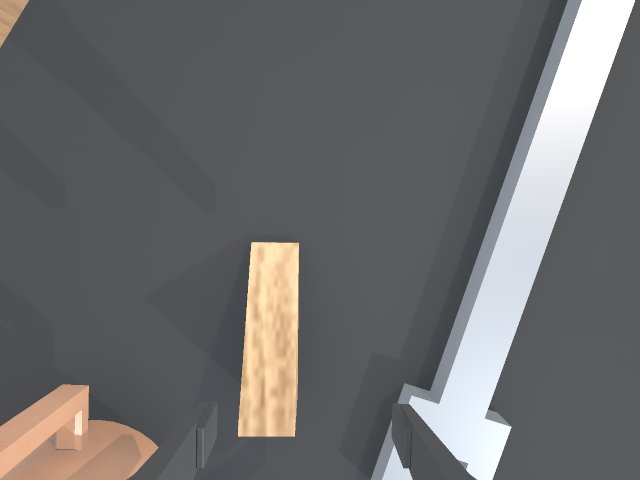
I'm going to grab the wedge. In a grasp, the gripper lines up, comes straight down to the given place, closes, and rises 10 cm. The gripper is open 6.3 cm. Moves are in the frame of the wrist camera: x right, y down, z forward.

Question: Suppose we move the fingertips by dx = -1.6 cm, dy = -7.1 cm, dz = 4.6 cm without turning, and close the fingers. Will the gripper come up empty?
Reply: Yes

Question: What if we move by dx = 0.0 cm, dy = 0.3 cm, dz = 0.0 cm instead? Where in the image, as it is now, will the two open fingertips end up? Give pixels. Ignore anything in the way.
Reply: [217, 427] and [391, 428]

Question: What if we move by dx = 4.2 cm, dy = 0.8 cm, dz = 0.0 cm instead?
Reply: [334, 441] and [506, 441]
